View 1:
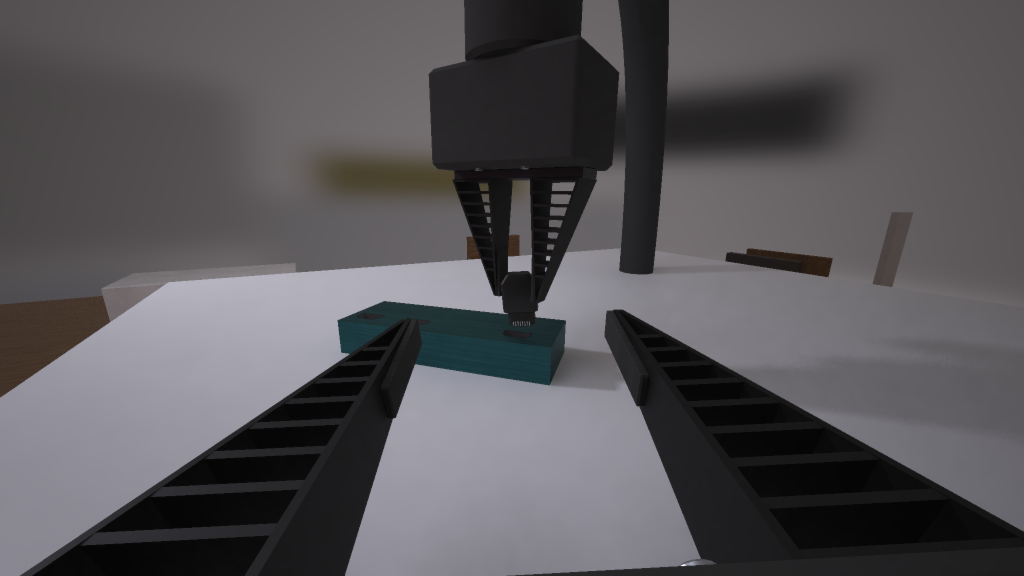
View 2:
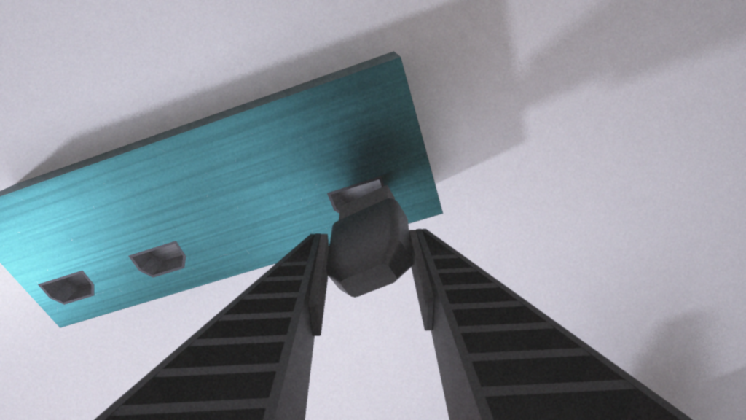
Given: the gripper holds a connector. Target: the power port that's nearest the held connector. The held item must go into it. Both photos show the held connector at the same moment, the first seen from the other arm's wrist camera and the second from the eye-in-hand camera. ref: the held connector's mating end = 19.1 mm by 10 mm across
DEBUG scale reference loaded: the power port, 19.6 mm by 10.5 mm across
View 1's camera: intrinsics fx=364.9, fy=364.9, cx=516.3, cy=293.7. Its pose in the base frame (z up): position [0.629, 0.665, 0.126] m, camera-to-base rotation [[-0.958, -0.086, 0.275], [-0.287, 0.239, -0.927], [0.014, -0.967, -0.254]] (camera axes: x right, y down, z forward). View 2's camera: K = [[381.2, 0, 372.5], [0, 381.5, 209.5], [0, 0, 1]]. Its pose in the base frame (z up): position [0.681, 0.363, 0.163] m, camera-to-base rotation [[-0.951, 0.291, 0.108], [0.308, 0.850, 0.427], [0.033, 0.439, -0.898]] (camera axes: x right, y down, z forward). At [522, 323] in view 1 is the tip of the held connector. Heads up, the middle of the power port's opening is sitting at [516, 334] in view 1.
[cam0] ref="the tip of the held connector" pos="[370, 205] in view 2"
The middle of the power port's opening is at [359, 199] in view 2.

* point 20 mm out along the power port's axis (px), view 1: [517, 308]
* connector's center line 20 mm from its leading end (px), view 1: [520, 298]
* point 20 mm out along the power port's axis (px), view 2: [359, 223]
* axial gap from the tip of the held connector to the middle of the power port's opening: 8.9 mm
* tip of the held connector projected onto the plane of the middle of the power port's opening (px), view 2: [369, 195]
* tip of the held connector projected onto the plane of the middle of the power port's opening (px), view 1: [522, 334]

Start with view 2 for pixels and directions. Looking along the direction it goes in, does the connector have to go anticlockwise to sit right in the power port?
No

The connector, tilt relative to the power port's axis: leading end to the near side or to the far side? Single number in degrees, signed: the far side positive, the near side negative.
-7

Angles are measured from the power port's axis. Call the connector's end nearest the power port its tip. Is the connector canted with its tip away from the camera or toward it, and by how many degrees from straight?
Tip toward the camera, 7°

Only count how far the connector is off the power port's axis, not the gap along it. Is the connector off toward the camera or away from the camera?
toward the camera

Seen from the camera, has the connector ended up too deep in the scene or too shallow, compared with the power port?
Too shallow

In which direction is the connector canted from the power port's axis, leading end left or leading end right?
right

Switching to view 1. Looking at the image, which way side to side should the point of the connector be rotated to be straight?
Left

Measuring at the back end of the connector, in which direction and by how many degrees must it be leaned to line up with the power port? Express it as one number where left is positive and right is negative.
-6°
